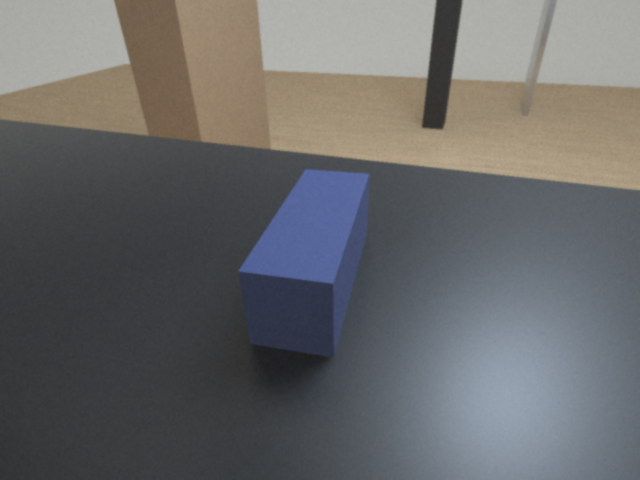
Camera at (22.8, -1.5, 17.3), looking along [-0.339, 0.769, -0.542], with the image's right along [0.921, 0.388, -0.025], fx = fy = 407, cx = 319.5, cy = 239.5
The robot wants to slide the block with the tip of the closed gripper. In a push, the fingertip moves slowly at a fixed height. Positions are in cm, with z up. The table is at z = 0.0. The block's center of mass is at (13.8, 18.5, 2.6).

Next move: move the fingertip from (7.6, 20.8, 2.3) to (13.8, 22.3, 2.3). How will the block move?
It slides, and turns clockwise by about 35° (seen from above).
